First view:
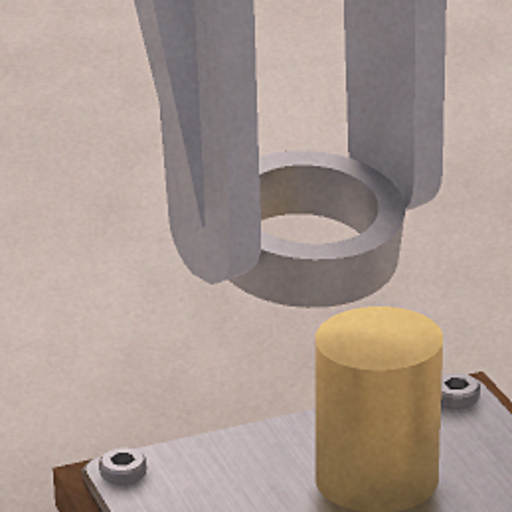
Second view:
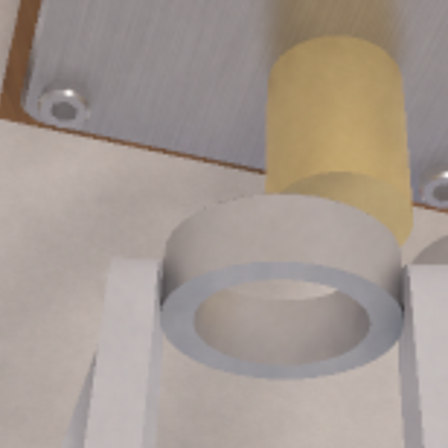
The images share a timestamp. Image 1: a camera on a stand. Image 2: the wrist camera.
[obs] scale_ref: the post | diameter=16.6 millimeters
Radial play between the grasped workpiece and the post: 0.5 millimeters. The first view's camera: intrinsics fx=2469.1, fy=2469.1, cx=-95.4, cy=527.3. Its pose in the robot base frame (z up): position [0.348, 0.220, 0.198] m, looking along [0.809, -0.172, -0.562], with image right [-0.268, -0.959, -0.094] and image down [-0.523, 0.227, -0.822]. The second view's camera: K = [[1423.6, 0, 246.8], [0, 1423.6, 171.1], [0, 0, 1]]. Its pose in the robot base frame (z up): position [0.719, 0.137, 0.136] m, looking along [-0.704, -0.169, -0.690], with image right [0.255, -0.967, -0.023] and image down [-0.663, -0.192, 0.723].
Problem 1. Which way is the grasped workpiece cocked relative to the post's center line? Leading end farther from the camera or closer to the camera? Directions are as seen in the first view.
farther

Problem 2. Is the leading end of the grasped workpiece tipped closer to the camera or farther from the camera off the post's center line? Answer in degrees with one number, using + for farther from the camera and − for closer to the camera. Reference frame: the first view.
7

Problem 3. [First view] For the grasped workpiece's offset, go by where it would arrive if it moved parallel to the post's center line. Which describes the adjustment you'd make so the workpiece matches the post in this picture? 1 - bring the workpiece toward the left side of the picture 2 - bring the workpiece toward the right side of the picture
2

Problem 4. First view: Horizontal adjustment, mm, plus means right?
9.7 mm

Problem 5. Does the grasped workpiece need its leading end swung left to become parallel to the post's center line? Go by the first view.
no

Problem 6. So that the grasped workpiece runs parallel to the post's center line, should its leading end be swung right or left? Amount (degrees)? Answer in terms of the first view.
right, 5 degrees

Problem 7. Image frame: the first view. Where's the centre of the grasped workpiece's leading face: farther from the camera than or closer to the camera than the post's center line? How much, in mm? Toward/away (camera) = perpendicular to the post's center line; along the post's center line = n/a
farther, 2.0 mm

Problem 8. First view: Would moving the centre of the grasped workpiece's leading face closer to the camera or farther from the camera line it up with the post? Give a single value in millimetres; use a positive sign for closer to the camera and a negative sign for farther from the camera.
2.0

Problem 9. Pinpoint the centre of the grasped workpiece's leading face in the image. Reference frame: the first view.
[304, 253]

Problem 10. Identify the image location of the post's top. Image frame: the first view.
[378, 337]

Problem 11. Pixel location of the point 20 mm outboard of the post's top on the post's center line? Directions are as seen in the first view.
[381, 201]

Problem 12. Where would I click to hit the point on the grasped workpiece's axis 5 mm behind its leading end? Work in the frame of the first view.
[307, 221]

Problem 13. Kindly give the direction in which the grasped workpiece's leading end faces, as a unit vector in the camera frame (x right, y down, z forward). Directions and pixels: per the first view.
[0.02, 0.74, 0.67]

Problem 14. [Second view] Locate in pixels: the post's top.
[338, 222]

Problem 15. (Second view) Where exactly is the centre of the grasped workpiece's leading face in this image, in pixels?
[282, 257]

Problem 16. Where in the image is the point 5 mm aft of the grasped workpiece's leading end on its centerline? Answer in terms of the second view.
[281, 300]

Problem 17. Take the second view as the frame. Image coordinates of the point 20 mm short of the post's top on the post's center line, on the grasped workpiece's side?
[342, 370]

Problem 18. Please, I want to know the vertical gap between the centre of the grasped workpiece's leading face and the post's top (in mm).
11.6 mm

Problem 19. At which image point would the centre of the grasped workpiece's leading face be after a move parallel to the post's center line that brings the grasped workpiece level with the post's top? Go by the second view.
[283, 174]

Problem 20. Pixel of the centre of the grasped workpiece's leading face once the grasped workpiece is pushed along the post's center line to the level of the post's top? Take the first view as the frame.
[304, 330]

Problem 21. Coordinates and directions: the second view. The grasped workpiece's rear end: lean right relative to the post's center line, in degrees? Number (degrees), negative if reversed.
-1

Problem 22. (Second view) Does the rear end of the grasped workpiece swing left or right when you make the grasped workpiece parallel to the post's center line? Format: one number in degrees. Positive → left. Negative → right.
-1
